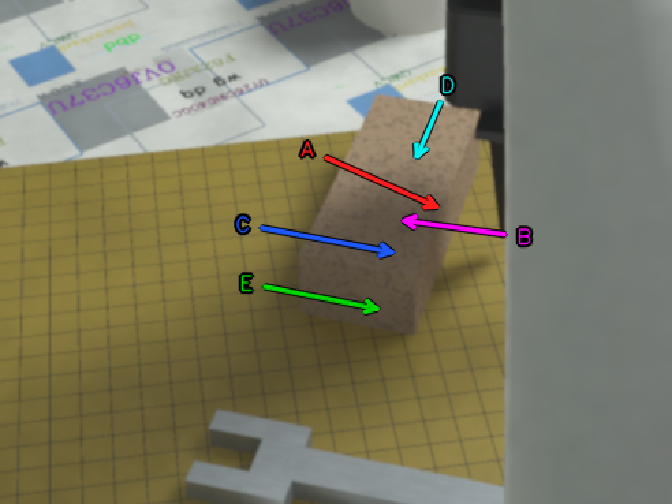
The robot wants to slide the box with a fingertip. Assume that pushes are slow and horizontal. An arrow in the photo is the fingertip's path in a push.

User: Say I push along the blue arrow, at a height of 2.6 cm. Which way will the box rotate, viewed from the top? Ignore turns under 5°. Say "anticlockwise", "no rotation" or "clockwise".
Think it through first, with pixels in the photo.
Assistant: The push goes from (261, 227) to (391, 252).
In the photo, it goes mostly right.
The center of mass is at (394, 207). Projected to the push's height, it's at (394, 200).
The push's line passes below the center of mass.
Pushing right, below the center of mass, turns it counterclockwise.
Answer: anticlockwise
